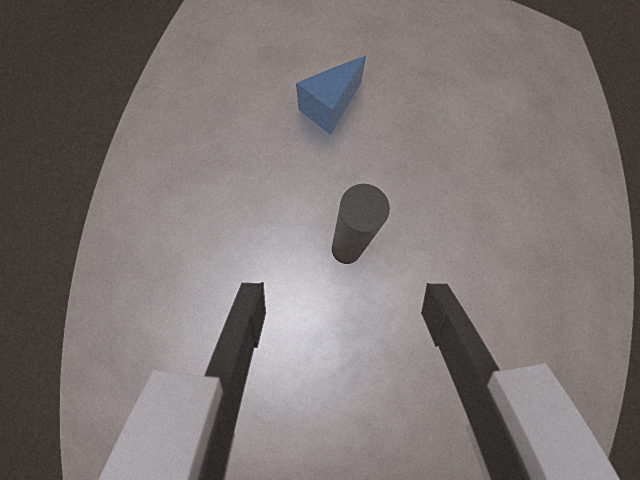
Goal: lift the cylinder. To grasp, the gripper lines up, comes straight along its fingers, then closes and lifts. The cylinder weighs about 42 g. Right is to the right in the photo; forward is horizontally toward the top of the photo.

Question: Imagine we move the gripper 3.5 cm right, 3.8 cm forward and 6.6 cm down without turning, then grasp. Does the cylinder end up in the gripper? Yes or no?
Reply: No
